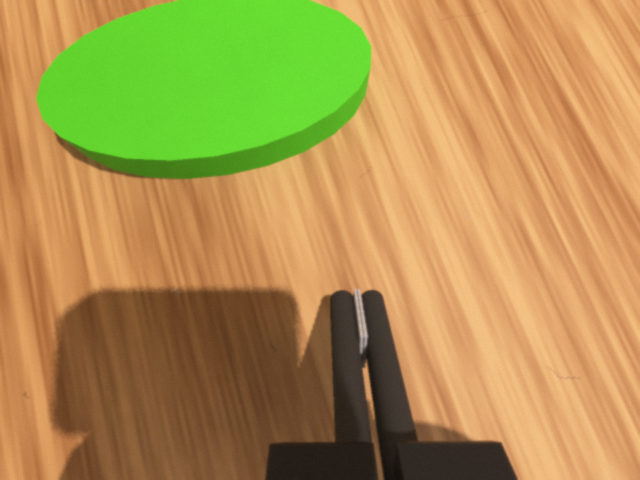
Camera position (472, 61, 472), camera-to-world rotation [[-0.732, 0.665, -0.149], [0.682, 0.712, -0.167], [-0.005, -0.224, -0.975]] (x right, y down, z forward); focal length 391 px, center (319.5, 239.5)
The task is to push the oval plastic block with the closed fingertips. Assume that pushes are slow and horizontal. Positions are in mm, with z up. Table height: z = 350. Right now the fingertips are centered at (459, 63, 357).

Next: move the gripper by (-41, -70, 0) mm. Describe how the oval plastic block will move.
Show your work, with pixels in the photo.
The push goes from (356, 303) to (299, 65).
In the photo, it goes mostly up.
The center of mass is at (212, 86).
The push's line passes right of the center of mass.
Pushing up, right of the center of mass, turns it counterclockwise.
Answer: It slides, and turns counterclockwise by about 30° (seen from above).

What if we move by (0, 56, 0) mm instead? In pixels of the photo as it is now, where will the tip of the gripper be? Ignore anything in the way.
(501, 458)

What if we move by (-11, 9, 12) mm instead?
(414, 299)

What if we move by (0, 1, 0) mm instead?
(360, 306)

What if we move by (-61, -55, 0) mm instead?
(372, 60)

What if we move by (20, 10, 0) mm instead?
(331, 380)
